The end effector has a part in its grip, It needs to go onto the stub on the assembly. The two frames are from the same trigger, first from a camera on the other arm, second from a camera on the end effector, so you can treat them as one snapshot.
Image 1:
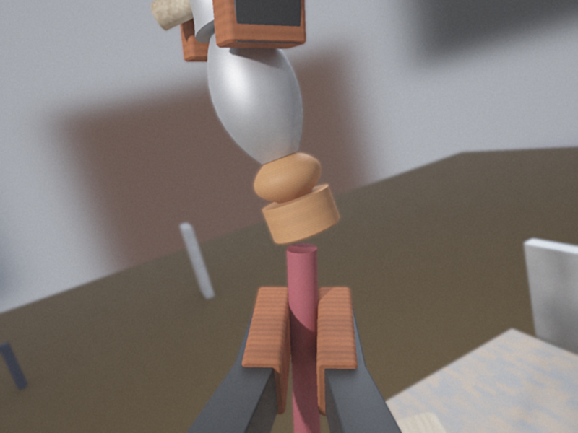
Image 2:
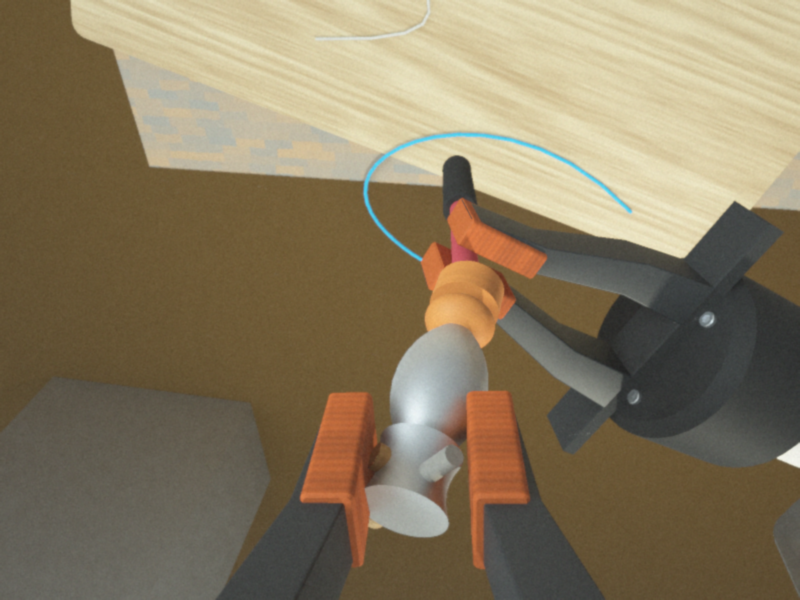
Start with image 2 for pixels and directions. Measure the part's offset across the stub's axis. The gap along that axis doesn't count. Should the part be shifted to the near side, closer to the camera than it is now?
No

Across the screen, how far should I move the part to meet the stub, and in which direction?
0.8 mm to the left

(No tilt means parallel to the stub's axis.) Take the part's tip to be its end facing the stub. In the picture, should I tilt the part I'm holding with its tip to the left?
Yes

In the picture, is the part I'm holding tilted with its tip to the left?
No

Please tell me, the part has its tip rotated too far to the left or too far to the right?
Too far to the right.

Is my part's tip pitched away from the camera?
No.

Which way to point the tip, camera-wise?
Away from the camera.
